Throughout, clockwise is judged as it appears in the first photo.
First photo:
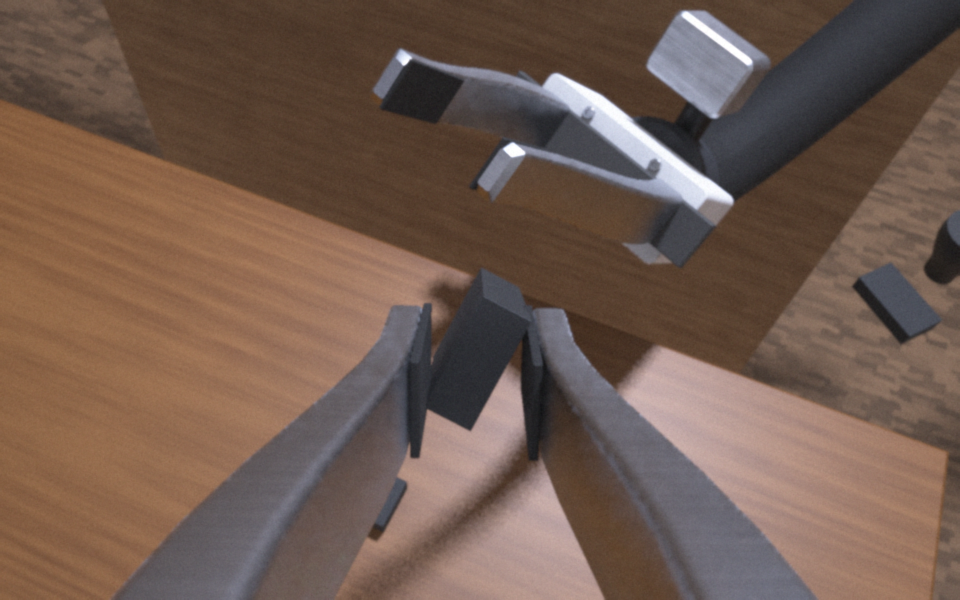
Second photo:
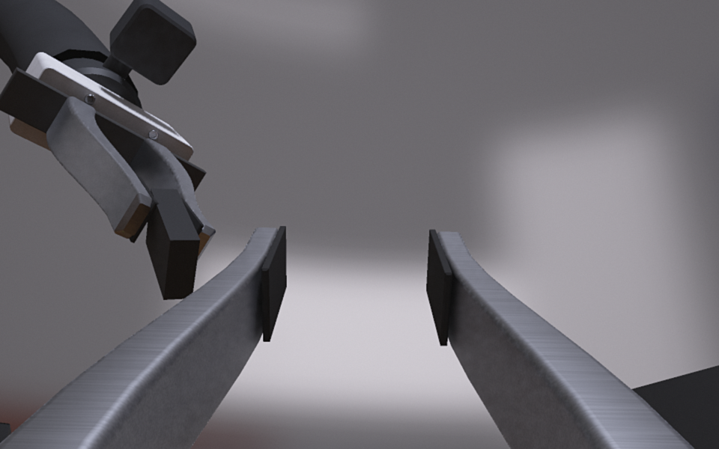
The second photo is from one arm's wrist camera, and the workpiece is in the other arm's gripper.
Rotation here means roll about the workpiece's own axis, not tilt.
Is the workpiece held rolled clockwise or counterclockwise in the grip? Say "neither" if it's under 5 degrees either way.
Clockwise
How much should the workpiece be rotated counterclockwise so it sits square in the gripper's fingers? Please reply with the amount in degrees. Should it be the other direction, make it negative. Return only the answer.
+27
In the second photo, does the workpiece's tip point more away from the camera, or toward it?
Toward
